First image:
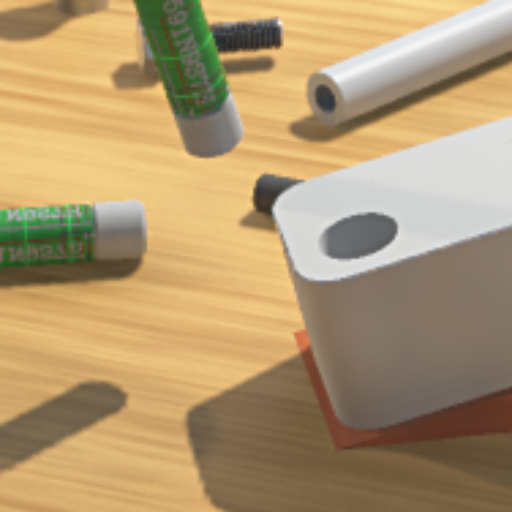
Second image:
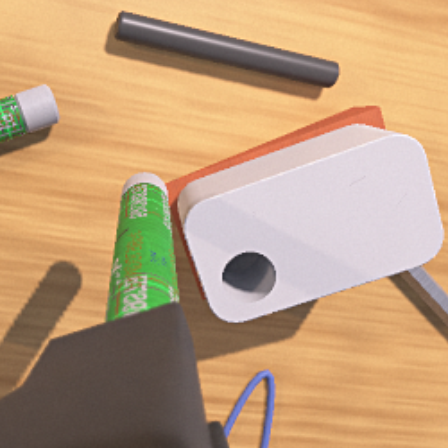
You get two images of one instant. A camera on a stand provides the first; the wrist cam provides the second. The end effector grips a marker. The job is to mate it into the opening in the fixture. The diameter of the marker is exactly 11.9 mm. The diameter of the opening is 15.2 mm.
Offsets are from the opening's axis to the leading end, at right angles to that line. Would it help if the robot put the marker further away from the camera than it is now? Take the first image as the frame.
No

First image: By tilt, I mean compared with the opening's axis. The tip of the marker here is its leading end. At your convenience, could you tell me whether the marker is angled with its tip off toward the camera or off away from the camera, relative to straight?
Away

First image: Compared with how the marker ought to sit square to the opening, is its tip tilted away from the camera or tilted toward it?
Away from the camera

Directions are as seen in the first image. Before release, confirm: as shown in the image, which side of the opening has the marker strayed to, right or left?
Left
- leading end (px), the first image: (215, 142)
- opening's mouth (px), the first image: (358, 236)
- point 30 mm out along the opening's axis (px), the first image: (319, 97)
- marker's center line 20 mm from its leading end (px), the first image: (186, 59)
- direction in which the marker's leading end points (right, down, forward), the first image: [0.25, 0.78, 0.57]
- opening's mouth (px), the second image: (248, 277)
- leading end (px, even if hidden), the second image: (144, 193)
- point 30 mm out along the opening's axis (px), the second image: (268, 316)
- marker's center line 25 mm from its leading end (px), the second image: (144, 225)
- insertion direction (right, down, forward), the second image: [0.06, -0.30, 0.95]
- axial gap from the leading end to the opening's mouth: 8.7 mm
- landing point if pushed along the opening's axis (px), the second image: (144, 187)
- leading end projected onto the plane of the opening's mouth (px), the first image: (226, 180)

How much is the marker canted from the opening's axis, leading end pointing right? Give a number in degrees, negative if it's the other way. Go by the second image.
0
